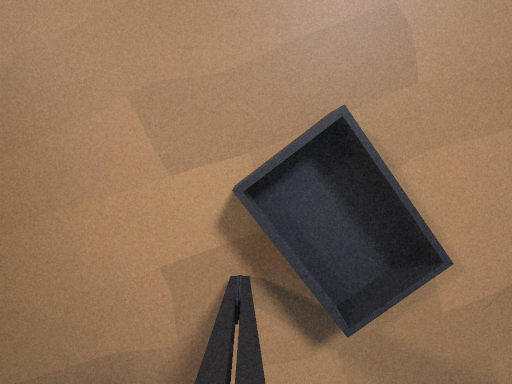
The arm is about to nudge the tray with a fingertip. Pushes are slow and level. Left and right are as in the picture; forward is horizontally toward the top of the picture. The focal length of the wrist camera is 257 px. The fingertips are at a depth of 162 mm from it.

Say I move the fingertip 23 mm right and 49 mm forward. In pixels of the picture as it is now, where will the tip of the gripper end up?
(277, 209)

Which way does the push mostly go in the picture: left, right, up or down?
up

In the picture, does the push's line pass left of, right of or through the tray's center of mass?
Left of it

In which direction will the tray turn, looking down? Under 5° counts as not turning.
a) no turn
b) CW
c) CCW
b

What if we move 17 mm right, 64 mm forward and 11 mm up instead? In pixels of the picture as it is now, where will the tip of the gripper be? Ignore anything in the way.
(269, 187)

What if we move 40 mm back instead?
(240, 343)

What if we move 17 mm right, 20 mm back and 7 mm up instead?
(266, 320)
